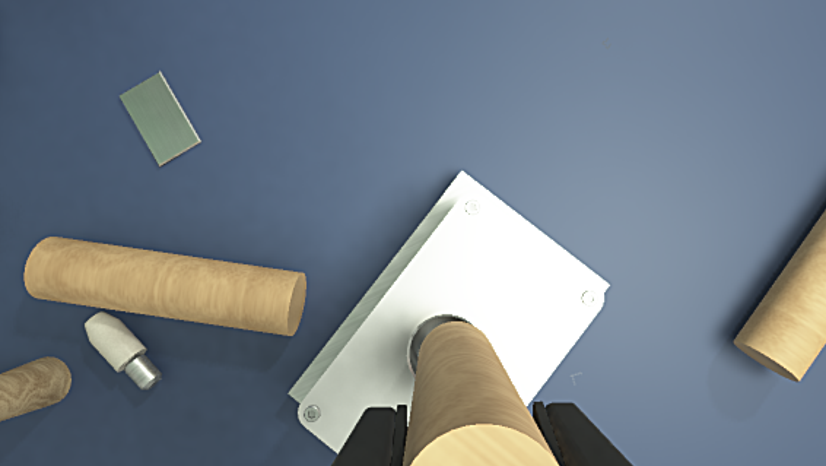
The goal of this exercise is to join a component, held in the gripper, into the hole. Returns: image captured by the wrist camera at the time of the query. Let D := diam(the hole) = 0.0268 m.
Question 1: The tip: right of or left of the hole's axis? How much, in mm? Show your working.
Tip at (456, 360), hole at (446, 354)
Gap along the axis ≈ 6.8 mm
Pushed straight in, it lands at (455, 355)
Its miss has a component of 9.1 px right
Scale that way ≈ 2.82 px/mm
Offset = 9.1 / 2.82 = 3.2 mm
So: 3.2 mm right

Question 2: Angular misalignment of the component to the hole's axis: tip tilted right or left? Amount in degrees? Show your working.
Tip at (456, 360)
50 mm back along its center line: (464, 402)
If it were straight, that would be at (464, 402)
The difference has a component of 0.0 px left
At about 3.98 px/mm, that's 0.0 / 3.98 = 0.0 mm
Its rear end leans asin(0.0 / 50) = 0° that way
So: 0 deg
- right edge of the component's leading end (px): (495, 360)
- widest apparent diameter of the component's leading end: 78 px
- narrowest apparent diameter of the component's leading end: 76 px
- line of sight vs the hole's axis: 11 deg
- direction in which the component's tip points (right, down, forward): [0.01, 0.06, 1.00]
